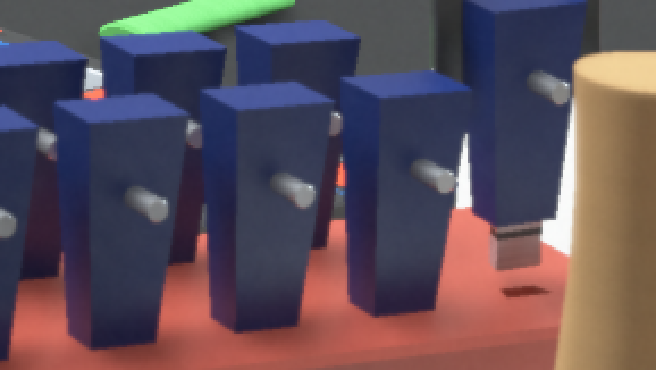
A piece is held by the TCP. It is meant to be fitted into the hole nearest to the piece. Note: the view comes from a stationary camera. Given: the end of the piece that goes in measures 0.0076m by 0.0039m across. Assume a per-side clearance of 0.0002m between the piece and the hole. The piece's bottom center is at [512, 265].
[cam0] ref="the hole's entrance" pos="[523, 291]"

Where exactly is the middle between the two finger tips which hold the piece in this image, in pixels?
[515, 80]
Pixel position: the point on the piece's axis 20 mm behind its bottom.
[516, 137]
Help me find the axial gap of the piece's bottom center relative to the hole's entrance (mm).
2.3
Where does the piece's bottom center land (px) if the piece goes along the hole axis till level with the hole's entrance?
[511, 279]
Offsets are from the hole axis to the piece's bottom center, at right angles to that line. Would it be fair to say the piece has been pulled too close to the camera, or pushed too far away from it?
pushed
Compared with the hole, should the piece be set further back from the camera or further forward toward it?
Further forward
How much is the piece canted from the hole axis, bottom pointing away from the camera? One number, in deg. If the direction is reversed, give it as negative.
1.5
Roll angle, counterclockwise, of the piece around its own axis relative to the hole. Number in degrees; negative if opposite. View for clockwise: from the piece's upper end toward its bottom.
-3.1
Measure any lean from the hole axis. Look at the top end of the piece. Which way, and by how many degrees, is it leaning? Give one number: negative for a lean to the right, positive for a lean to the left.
+2.4°
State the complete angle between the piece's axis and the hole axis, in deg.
2.8
